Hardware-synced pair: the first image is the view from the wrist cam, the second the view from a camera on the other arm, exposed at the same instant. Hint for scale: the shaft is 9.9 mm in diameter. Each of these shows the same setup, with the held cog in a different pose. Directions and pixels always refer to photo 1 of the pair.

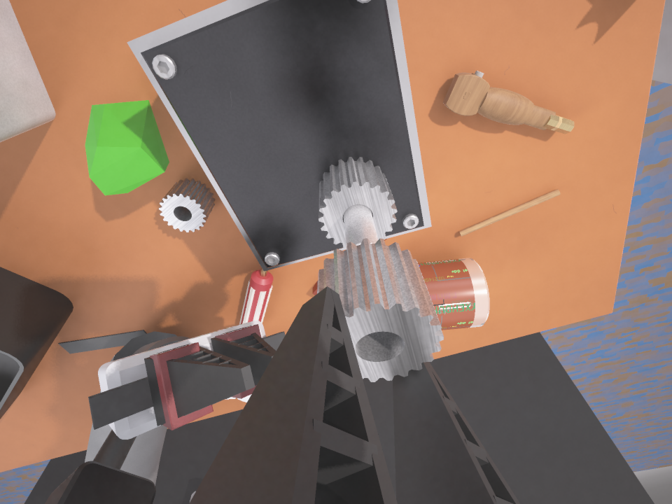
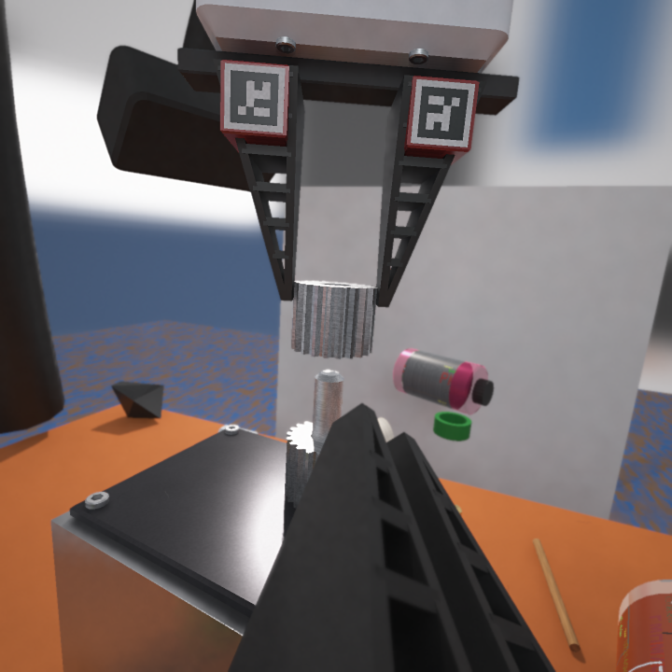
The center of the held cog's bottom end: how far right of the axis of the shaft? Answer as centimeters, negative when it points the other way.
0.0

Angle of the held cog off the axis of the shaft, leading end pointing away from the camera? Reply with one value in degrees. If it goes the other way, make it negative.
0

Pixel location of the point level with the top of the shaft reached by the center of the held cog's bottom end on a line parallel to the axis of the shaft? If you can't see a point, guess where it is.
(364, 259)

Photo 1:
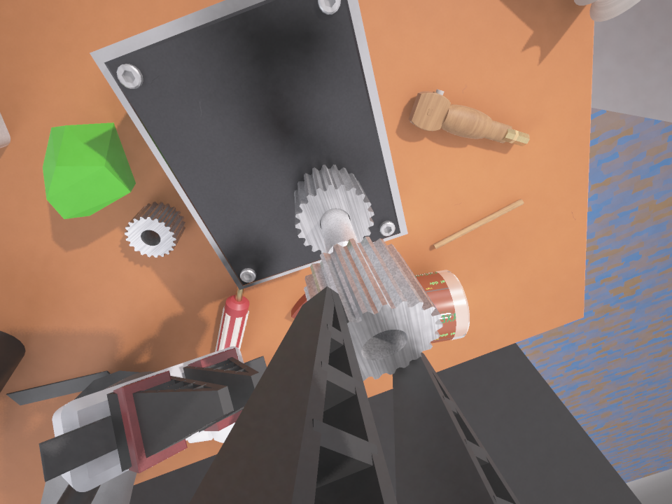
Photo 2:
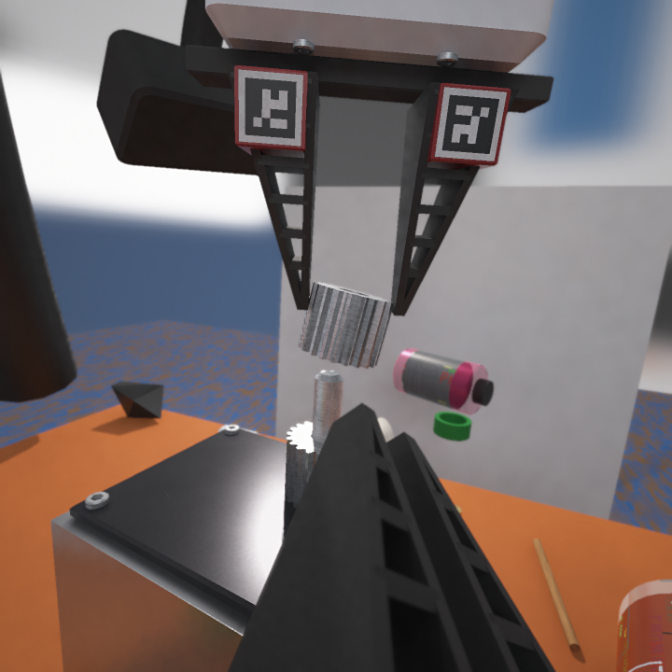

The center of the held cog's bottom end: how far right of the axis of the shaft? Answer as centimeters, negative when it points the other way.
0.1

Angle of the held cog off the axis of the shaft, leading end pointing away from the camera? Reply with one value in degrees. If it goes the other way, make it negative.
-9

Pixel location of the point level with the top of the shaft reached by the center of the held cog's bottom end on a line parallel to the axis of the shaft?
(350, 264)

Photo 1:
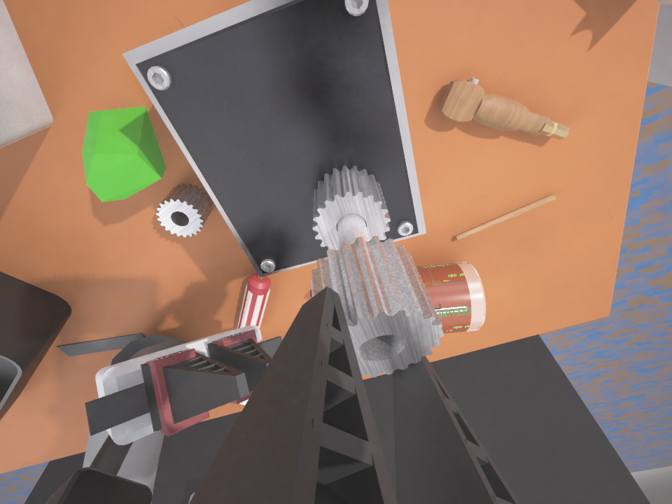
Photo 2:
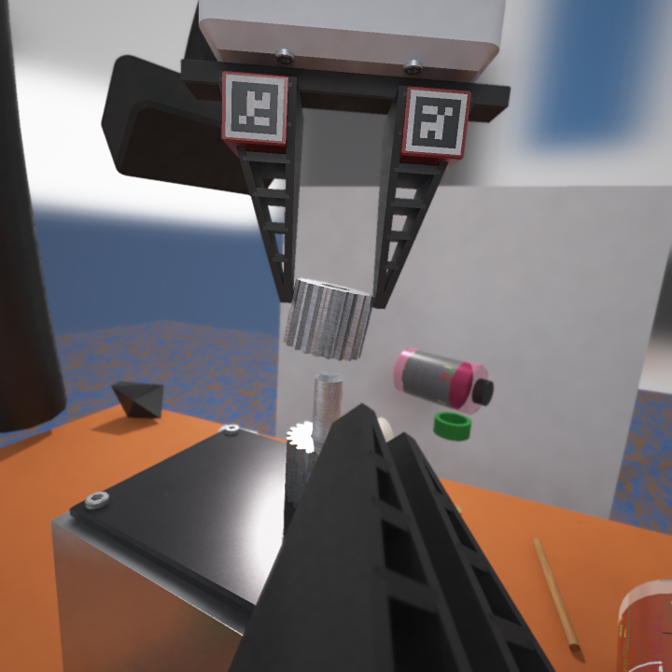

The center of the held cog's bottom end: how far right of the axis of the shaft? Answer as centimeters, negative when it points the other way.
0.1

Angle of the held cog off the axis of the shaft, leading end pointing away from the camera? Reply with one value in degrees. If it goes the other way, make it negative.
-7

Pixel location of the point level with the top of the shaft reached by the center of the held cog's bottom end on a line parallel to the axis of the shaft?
(359, 257)

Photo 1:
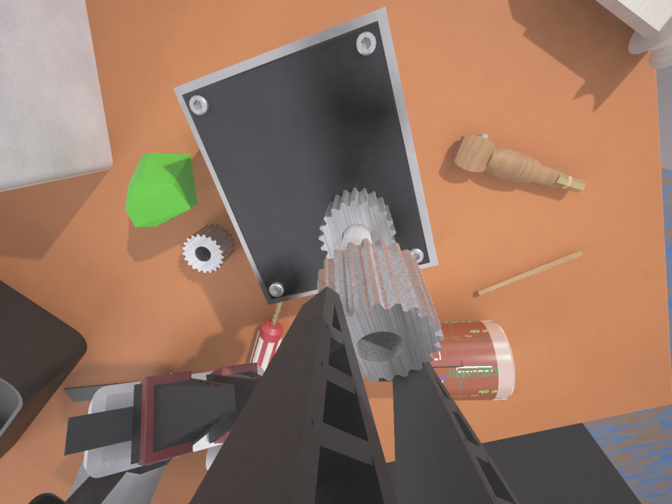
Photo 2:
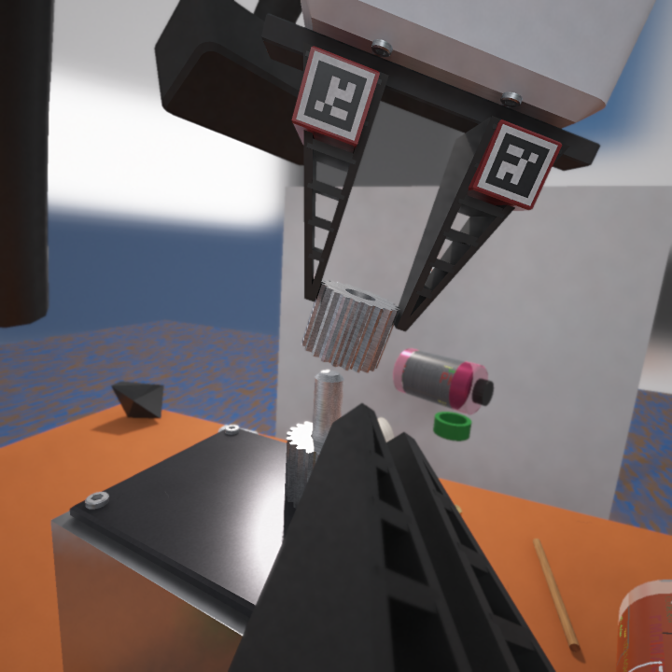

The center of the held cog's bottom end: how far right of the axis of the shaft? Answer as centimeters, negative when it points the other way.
0.3

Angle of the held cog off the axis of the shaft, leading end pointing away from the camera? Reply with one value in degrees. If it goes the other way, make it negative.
-15

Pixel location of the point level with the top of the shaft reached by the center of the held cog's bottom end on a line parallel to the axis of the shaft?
(367, 269)

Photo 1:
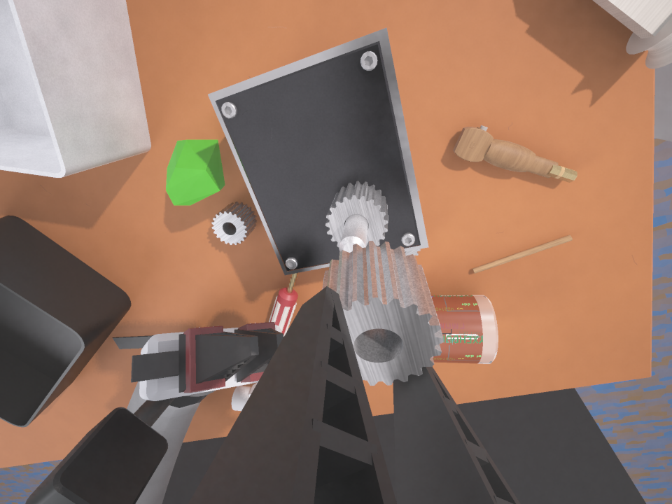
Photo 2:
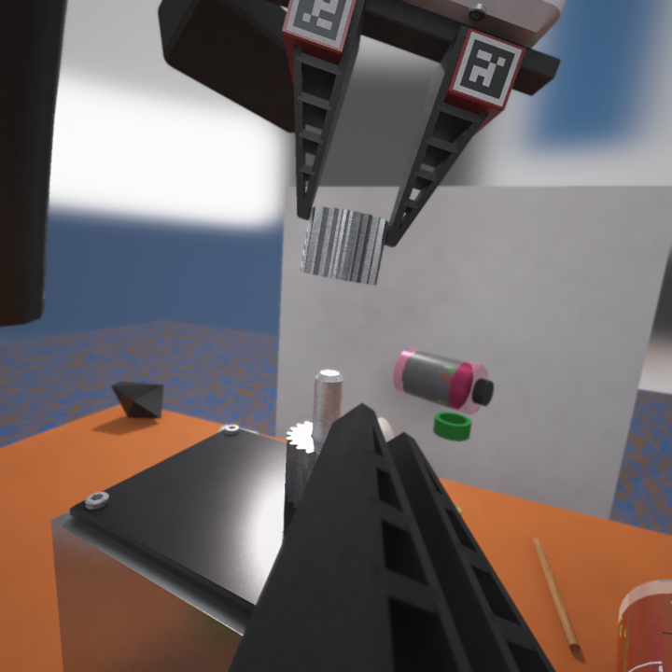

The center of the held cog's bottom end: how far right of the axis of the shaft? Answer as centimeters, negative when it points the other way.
0.8

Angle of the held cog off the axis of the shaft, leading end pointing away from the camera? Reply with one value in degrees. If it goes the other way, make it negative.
-4

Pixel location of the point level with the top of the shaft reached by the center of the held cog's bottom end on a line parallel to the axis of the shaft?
(376, 234)

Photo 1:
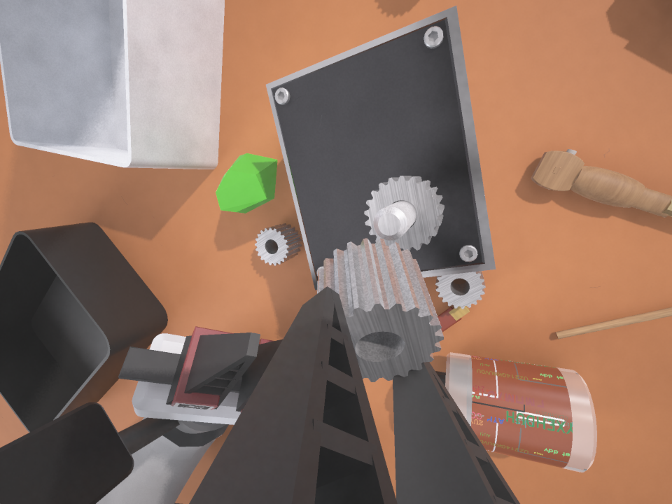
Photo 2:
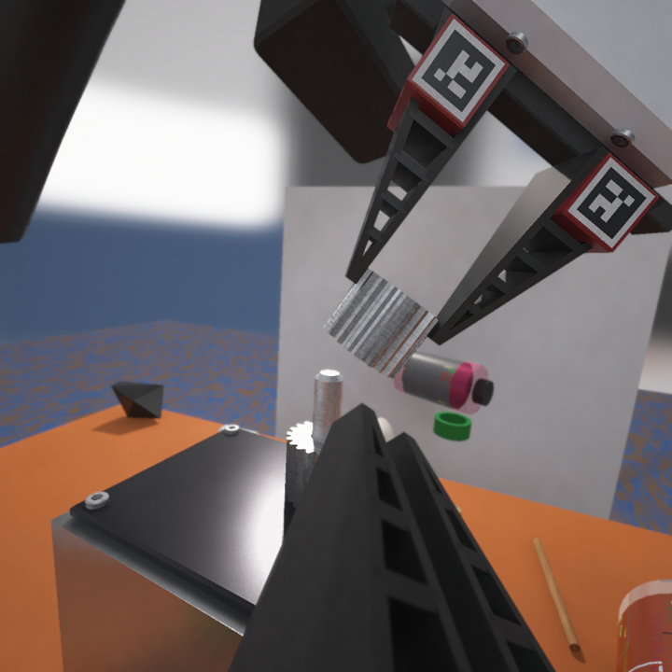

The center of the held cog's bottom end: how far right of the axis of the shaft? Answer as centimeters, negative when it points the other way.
-0.3

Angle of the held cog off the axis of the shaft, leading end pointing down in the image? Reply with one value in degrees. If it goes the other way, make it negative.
-24

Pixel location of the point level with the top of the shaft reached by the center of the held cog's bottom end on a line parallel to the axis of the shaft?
(377, 268)
